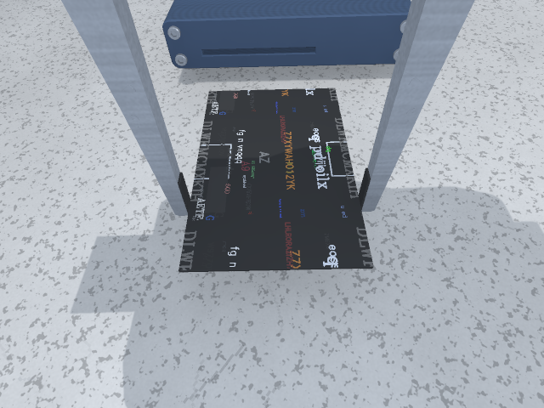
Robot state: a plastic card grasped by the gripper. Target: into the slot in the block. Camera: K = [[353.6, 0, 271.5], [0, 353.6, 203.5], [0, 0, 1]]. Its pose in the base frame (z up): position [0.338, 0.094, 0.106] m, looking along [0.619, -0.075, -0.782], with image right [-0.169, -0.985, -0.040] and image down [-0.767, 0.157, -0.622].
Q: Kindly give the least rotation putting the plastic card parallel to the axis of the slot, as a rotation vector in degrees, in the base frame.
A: [0, 0, -2]
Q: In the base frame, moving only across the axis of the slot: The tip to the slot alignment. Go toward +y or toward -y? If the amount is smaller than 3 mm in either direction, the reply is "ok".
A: +y
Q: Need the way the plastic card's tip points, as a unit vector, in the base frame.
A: [0.99, -0.16, 0.00]
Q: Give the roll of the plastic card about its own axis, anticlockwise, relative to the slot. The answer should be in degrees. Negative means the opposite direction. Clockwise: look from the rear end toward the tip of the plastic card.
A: -1
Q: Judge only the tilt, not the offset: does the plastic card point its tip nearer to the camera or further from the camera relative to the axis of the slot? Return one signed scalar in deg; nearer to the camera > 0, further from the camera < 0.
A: 0
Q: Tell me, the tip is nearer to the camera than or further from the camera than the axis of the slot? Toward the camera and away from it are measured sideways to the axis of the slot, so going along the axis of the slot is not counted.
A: Nearer
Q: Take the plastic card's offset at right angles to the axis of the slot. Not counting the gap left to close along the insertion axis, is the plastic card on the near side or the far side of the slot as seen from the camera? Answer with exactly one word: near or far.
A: near
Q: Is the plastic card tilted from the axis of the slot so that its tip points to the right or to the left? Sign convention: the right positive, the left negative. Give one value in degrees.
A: -2
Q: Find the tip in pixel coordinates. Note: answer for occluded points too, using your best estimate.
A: [271, 90]
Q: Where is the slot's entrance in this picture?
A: [258, 51]
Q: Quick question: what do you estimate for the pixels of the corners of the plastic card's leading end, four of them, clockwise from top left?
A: [212, 90], [331, 87], [331, 89], [212, 92]
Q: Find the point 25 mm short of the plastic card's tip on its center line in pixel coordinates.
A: [272, 127]
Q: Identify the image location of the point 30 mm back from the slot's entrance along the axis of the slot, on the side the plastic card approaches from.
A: [254, 86]
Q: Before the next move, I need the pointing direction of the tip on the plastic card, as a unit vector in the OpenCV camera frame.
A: [-0.01, -0.78, 0.62]
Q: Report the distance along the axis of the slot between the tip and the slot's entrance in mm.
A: 33.9 mm
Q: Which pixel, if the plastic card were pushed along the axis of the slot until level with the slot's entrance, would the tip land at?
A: [273, 49]
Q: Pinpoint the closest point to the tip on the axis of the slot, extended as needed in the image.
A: [254, 92]
